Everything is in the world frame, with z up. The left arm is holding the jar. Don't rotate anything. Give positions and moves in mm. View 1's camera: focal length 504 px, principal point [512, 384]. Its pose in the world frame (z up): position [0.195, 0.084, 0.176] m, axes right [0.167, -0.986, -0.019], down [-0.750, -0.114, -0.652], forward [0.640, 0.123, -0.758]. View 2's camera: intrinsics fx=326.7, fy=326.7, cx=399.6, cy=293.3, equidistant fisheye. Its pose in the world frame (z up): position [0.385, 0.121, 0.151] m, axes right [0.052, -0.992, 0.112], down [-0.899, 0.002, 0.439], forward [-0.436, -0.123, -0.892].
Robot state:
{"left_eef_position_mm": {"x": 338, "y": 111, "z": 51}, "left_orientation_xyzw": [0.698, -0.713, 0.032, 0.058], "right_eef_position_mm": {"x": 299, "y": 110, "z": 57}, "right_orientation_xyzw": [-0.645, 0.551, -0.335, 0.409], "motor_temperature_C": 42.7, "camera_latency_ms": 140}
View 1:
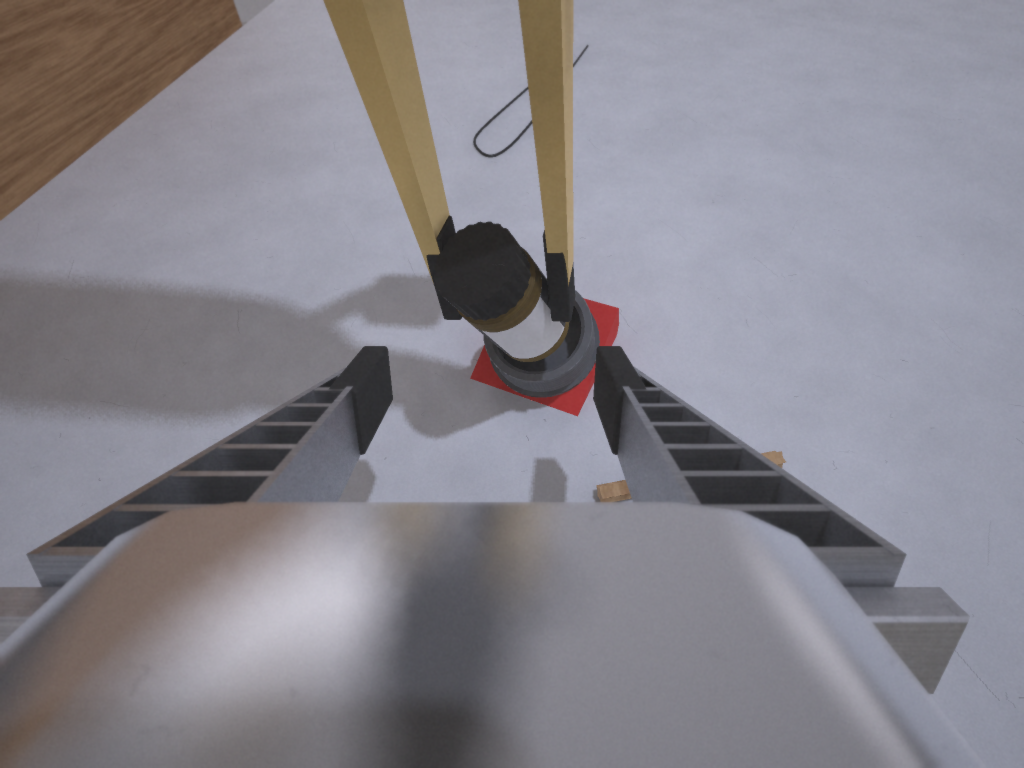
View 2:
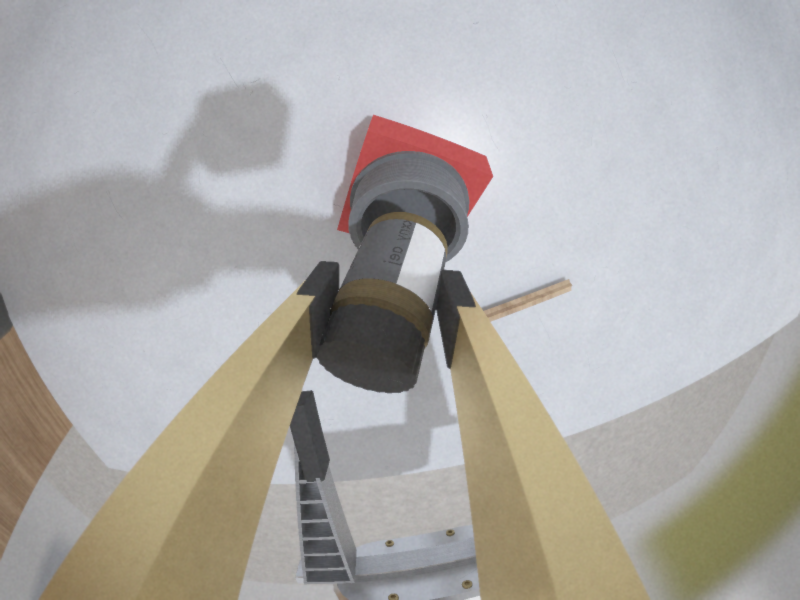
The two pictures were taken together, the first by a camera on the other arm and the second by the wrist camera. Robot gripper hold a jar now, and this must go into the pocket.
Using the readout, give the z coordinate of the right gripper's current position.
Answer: 57
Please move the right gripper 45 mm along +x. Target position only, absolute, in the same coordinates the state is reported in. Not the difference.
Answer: {"x": 344, "y": 110, "z": 57}
